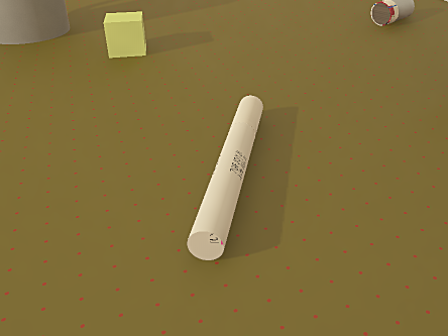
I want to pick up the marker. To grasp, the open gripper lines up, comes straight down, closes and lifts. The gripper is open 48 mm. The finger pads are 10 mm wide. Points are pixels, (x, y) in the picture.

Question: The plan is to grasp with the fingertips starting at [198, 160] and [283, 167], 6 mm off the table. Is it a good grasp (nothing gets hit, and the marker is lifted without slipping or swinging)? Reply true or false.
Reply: true
